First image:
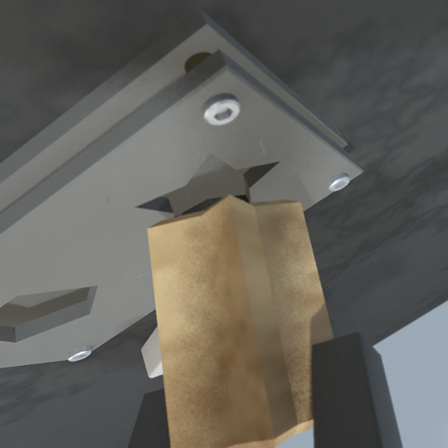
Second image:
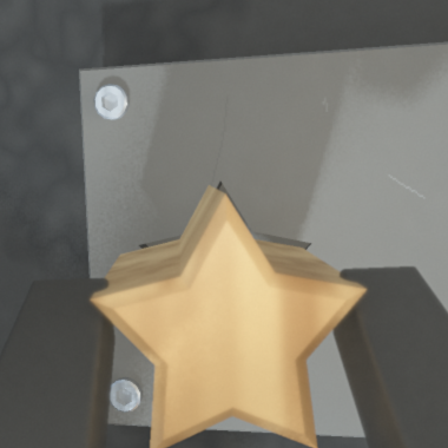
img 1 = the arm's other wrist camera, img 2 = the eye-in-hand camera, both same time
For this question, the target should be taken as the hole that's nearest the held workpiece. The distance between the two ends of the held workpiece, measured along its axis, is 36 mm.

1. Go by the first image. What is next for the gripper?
Tilt the held workpiece's tail end 11° to the right and 6° toward the viewer, pivoting on its leading end. Move the held workpiece 0.8 mm to the left. Then slide it straight in.
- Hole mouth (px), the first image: (212, 194)
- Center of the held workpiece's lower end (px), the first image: (225, 215)
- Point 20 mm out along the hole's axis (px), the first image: (252, 292)
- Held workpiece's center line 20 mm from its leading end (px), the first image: (246, 330)
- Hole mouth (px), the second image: (223, 272)
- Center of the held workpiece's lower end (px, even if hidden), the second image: (211, 279)
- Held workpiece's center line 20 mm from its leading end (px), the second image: (220, 306)
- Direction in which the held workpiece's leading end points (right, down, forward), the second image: [0.00, -0.08, 1.00]
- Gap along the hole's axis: 5.3 mm
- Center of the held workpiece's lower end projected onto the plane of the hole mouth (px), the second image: (217, 272)
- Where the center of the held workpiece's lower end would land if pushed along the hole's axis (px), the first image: (215, 191)
